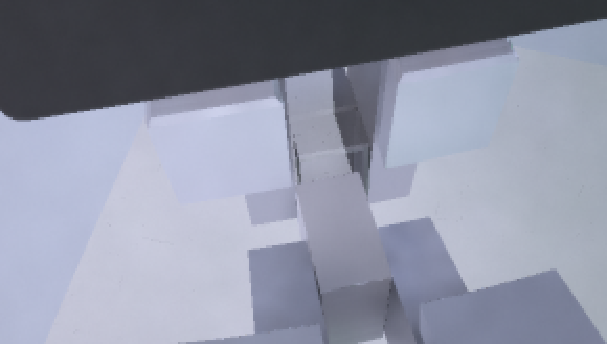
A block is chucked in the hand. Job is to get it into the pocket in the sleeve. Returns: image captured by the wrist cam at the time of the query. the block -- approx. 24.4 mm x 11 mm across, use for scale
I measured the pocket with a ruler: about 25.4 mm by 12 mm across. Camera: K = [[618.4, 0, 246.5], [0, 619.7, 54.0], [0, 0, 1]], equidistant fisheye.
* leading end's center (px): [328, 217]
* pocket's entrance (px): [333, 196]
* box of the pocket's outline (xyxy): [299, 150, 363, 236]
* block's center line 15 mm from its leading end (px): [347, 287]
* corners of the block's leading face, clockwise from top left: [294, 183], [358, 170], [356, 244], [302, 256]
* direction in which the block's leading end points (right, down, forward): [-0.14, -0.64, 0.76]
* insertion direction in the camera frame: [-0.11, -0.64, 0.76]
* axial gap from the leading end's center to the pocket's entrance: 8.2 mm
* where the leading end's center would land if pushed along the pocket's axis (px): [320, 182]
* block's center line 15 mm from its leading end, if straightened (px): [345, 287]

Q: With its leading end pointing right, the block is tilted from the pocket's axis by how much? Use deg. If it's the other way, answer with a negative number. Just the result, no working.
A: -1

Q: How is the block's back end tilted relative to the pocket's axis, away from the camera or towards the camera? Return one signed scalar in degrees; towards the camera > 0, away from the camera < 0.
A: -1

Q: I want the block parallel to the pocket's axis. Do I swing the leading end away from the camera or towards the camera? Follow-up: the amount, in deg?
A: 1° away

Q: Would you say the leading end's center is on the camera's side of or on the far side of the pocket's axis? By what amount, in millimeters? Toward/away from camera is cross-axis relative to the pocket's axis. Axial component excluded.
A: 5.7 mm to the camera's side
